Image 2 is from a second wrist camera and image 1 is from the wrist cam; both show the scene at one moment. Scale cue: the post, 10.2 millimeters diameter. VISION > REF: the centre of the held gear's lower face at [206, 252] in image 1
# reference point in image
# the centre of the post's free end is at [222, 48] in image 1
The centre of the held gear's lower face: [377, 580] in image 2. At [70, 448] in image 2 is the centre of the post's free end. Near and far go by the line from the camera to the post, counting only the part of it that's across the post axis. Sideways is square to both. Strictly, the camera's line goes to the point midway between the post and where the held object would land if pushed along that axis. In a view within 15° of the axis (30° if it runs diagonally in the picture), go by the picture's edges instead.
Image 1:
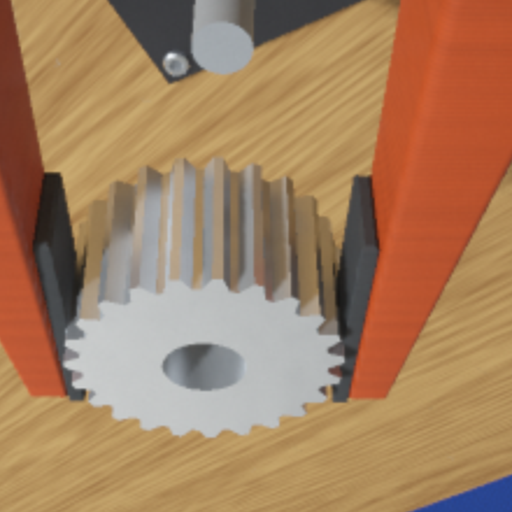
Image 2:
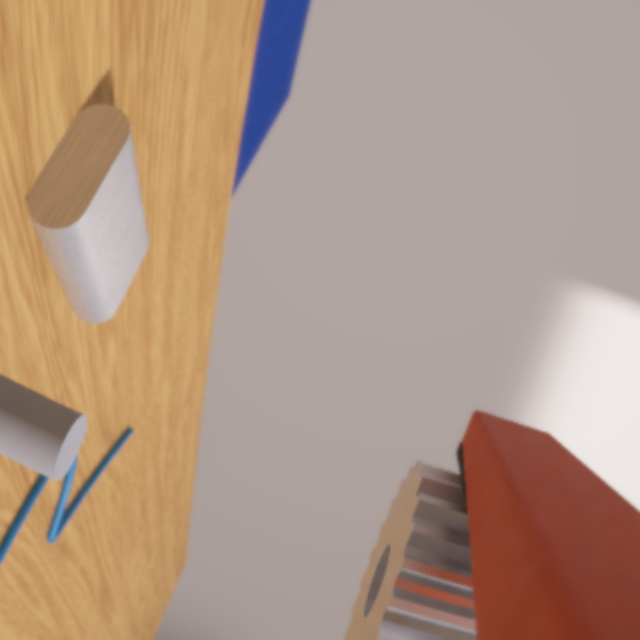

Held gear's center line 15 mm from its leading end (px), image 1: [205, 340]
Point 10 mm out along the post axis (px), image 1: [220, 89]
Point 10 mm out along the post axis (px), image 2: [136, 478]
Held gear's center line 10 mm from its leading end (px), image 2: [447, 601]
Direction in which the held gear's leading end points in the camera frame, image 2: [-0.94, -0.34, 0.00]
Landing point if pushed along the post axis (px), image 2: [66, 454]
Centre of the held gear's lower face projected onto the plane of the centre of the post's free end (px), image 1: [218, 43]
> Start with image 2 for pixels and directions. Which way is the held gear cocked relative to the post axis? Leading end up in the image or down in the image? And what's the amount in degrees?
Down, 1°
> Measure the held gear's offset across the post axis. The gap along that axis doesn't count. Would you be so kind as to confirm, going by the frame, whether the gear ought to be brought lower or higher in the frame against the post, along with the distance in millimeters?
Higher, 1.0 mm
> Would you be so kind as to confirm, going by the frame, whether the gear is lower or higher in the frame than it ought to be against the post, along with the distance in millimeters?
Lower, 1.0 mm
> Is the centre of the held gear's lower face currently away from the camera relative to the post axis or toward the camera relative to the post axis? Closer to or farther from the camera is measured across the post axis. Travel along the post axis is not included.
Toward
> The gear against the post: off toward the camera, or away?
toward the camera
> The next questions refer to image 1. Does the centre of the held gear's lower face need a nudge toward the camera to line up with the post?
No
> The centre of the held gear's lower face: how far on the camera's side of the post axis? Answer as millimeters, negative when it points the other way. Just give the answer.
1.0
